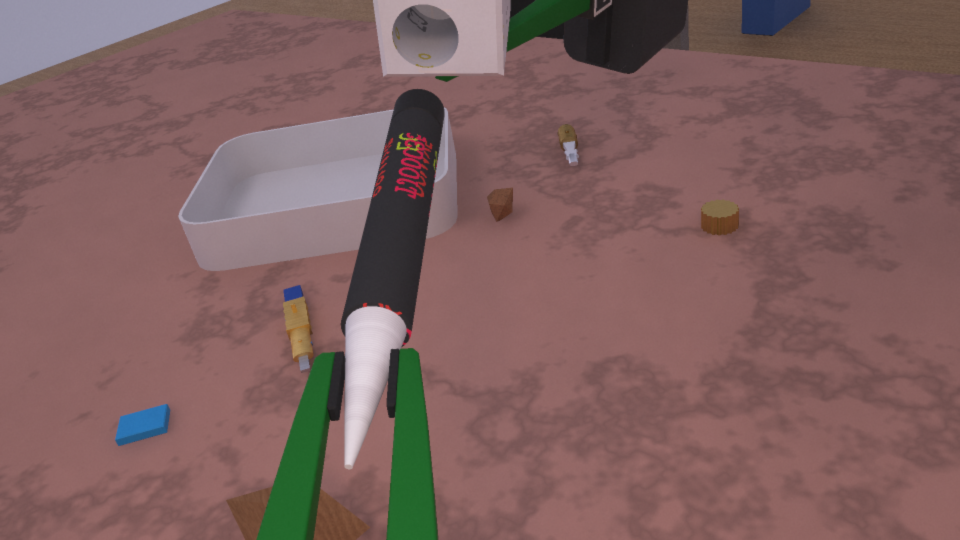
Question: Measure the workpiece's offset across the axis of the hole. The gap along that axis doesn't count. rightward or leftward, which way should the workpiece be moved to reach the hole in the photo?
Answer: leftward
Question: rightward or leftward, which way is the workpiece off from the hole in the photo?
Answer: rightward
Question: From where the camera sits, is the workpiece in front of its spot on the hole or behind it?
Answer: behind
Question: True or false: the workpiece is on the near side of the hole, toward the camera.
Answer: False
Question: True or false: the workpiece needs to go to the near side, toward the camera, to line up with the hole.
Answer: True
